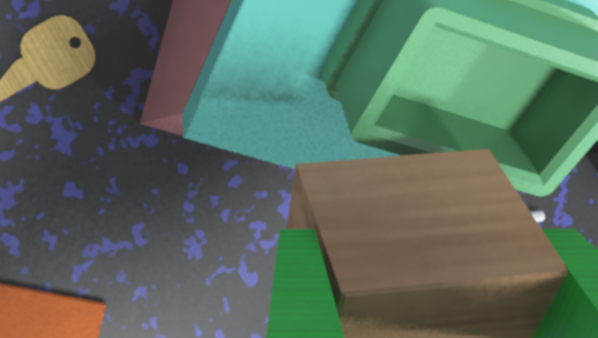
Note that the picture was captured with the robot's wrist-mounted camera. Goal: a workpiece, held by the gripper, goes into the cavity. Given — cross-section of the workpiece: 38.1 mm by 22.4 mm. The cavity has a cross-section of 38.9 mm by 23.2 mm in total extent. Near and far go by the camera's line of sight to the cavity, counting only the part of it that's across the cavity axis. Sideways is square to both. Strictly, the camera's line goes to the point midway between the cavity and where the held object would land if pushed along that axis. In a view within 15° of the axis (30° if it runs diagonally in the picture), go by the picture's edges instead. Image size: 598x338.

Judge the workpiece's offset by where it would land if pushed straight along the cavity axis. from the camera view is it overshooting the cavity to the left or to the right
to the left

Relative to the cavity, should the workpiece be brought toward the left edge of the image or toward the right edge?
It should be brought toward the right edge.

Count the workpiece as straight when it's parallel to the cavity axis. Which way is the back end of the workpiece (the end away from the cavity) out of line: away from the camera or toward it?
Away from the camera

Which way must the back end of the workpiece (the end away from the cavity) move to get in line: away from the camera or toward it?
Toward it

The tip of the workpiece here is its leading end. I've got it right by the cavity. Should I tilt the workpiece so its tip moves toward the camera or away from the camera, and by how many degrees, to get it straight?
Tip away from the camera, 7°

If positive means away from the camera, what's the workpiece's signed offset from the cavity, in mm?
+4 mm

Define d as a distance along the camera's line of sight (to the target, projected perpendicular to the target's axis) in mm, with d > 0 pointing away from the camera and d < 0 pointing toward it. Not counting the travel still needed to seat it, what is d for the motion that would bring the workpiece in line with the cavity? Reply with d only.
-4

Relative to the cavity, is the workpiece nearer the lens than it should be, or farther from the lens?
Farther

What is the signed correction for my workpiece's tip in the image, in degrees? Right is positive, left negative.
4°

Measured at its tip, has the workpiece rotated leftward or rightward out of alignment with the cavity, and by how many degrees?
Leftward, 4°

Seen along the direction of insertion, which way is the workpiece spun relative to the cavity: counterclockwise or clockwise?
It's spun counterclockwise.
